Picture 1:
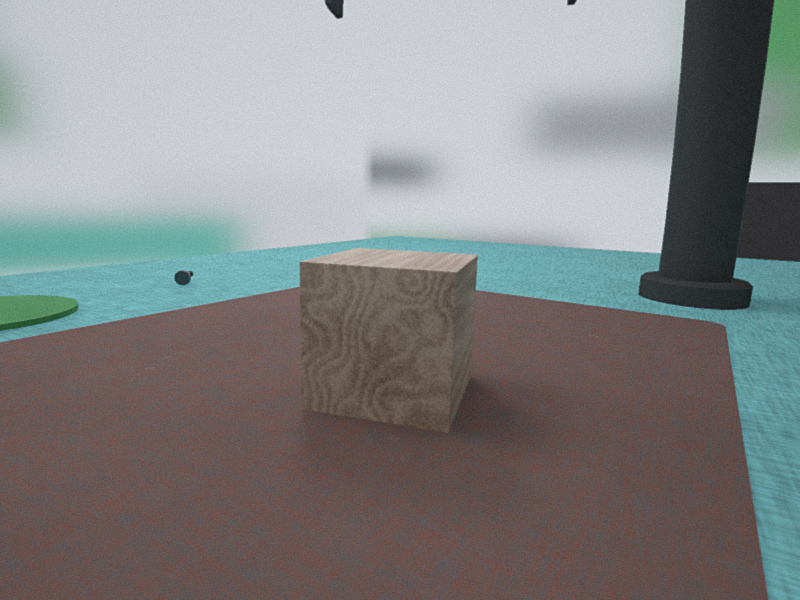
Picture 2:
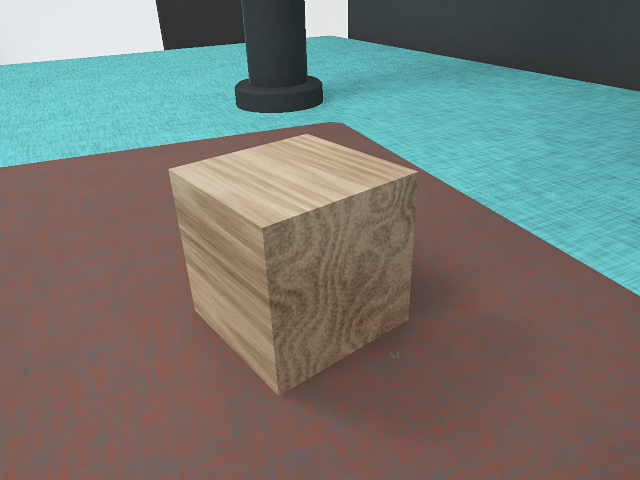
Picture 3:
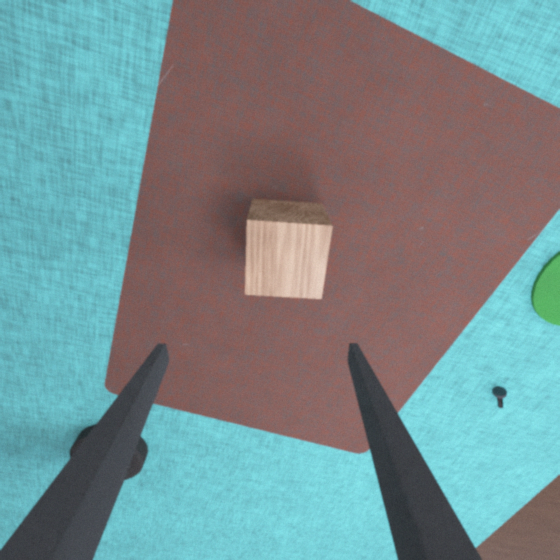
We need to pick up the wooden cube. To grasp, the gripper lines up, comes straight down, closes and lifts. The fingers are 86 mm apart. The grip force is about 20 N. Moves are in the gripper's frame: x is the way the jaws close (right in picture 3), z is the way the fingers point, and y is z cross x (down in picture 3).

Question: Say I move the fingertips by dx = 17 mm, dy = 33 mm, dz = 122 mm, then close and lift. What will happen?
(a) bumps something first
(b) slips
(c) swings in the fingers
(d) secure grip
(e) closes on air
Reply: b

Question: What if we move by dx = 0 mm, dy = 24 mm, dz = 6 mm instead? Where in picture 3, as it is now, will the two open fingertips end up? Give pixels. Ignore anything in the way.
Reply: (178, 379) and (341, 379)

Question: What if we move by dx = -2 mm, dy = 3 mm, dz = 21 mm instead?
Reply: (176, 329) and (336, 329)

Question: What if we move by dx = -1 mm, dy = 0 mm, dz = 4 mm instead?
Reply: (168, 345) and (344, 345)

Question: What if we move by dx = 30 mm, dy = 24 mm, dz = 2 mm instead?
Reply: (234, 386) and (400, 385)
